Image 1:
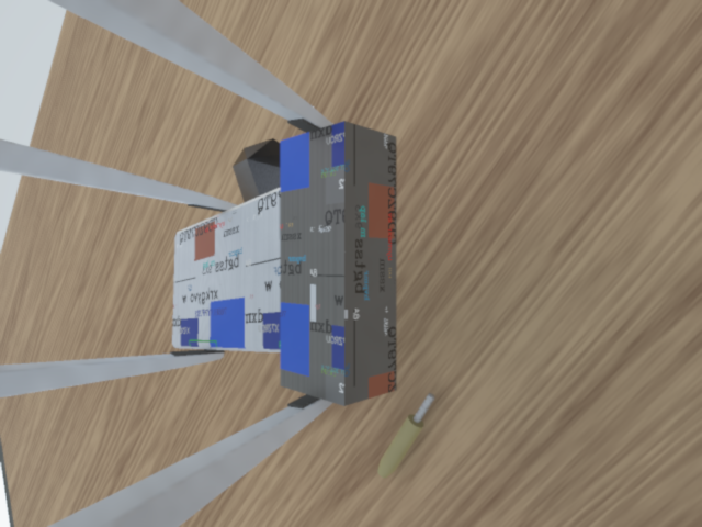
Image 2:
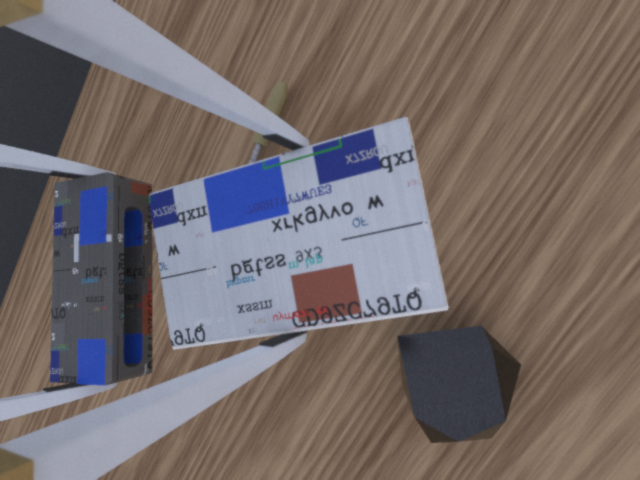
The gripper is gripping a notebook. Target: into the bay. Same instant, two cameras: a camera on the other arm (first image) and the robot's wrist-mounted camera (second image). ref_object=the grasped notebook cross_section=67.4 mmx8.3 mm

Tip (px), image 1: (288, 268)
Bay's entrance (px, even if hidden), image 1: (304, 252)
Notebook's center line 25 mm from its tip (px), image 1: (256, 274)
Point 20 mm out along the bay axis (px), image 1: (273, 253)
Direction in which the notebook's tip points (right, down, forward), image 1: [0.67, -0.12, -0.74]
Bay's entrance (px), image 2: (133, 285)
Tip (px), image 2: (165, 269)
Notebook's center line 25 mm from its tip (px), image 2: (214, 258)
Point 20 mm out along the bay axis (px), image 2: (169, 282)
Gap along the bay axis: 15 mm
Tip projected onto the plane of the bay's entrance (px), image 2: (140, 271)
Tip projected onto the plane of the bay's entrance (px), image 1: (311, 268)
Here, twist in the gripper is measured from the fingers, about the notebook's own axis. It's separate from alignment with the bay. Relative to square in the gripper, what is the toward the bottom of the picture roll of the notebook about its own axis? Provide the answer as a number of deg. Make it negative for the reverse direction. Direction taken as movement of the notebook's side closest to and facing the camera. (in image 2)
-0.6
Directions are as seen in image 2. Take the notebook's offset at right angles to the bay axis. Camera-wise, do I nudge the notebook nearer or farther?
nearer
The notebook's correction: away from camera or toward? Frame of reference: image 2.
Toward the camera.
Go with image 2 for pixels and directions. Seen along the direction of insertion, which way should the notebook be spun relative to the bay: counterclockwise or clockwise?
It should be spun clockwise.
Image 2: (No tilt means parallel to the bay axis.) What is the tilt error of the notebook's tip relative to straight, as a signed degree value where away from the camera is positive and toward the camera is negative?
-3.2°
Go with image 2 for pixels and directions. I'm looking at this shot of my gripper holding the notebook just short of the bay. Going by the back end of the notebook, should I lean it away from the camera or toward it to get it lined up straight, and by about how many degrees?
Toward the camera, 3.2°
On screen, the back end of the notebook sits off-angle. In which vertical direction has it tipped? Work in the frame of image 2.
Up
